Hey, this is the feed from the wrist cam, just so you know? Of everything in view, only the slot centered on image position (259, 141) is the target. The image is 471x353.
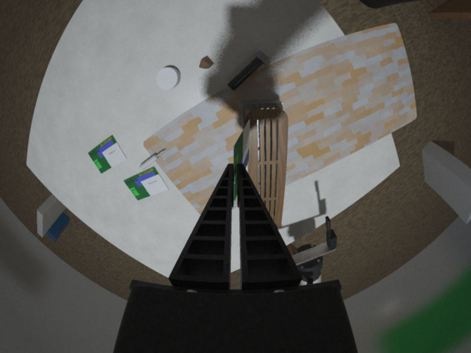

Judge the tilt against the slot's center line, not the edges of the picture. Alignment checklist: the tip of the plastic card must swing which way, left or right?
left

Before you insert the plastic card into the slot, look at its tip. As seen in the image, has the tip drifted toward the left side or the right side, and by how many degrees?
The right side, 11.7 degrees

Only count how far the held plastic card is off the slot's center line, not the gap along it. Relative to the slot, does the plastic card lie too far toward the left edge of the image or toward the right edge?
It lies too far toward the left edge.

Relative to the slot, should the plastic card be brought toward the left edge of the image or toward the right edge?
It should be brought toward the right edge.

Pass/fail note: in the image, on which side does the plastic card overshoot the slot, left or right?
Left

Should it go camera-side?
No.

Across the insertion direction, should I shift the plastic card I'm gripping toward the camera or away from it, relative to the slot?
I should shift it away from the camera.

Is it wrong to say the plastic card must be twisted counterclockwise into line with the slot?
No

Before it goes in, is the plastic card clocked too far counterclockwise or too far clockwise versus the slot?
clockwise
